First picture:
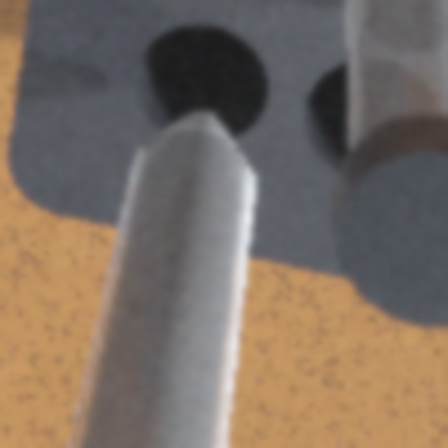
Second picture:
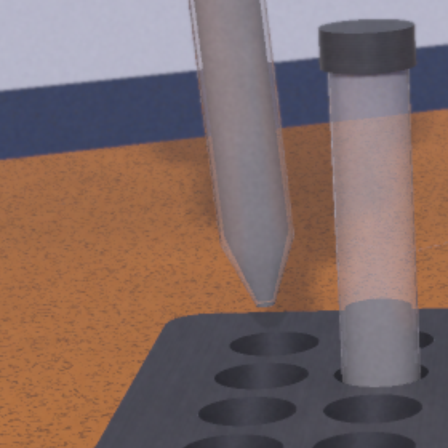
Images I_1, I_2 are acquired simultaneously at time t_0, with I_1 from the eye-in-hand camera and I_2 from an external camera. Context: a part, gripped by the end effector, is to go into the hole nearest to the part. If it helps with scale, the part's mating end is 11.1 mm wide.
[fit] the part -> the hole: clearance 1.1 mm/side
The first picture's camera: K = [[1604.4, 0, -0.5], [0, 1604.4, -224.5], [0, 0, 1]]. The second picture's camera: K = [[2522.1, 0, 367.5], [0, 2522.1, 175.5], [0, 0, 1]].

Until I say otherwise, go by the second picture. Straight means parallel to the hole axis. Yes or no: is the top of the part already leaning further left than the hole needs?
yes

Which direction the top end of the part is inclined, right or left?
It is inclined to the left.

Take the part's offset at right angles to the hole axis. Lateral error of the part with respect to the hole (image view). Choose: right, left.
Left

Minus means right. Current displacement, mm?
1.0 mm
